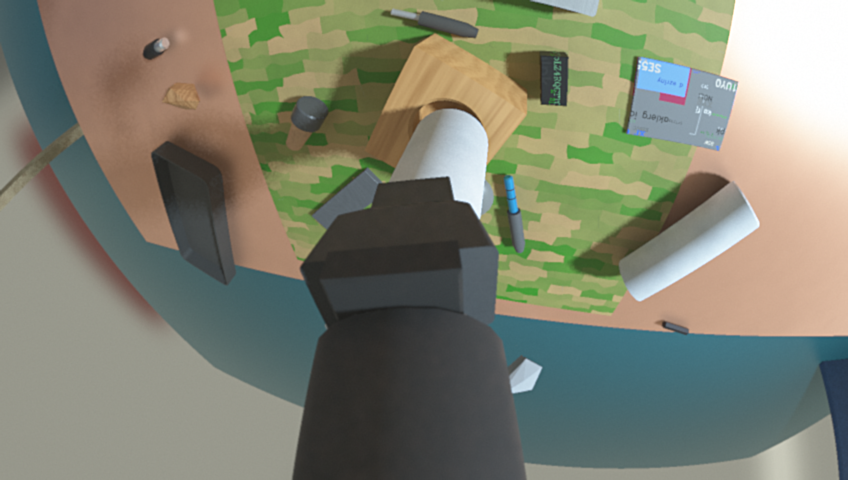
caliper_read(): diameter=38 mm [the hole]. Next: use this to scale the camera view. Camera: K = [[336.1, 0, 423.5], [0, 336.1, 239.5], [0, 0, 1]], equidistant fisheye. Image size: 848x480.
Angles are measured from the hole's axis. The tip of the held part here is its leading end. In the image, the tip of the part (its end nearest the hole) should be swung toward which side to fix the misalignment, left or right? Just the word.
right
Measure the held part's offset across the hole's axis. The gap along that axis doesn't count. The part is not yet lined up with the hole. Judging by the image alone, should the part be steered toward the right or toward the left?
Toward the left
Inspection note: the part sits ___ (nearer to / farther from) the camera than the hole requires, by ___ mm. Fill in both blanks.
Nearer to, 2 mm
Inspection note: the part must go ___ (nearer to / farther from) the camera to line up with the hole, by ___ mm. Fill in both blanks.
Farther from, 2 mm
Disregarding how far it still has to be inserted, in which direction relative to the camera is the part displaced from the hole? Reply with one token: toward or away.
toward
